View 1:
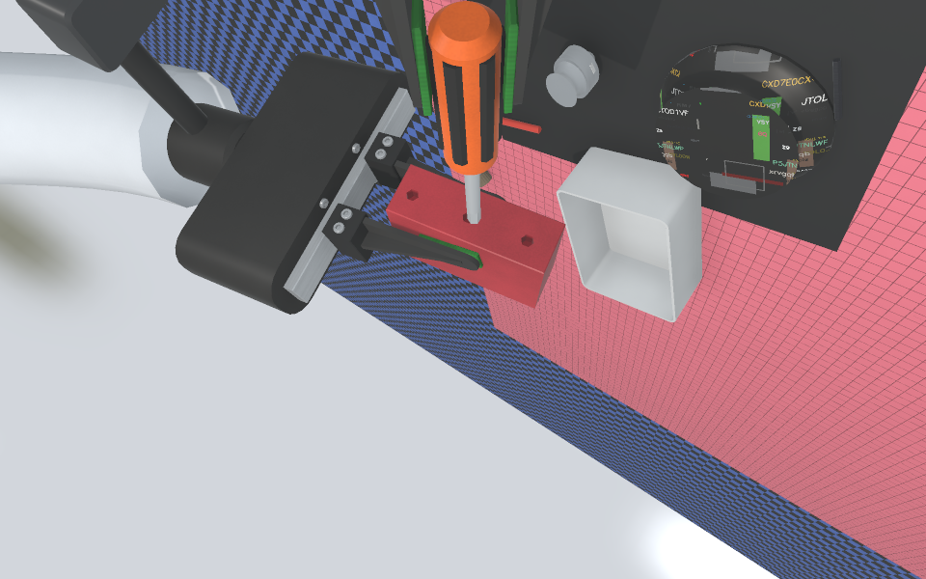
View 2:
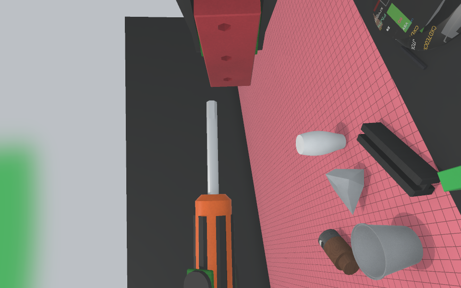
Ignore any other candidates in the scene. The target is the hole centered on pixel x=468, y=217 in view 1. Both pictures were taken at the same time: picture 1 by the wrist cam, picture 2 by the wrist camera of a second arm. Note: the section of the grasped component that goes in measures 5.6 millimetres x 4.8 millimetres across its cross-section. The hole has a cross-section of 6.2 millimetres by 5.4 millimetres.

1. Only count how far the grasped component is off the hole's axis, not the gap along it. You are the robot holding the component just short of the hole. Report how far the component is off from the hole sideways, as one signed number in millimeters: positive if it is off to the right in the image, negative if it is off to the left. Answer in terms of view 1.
+2.3 mm
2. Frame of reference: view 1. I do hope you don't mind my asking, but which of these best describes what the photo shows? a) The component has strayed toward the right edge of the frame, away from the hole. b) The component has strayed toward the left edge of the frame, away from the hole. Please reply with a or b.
a
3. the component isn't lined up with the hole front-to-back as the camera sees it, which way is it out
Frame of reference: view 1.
forward, toward the camera
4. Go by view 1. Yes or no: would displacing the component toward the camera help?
No
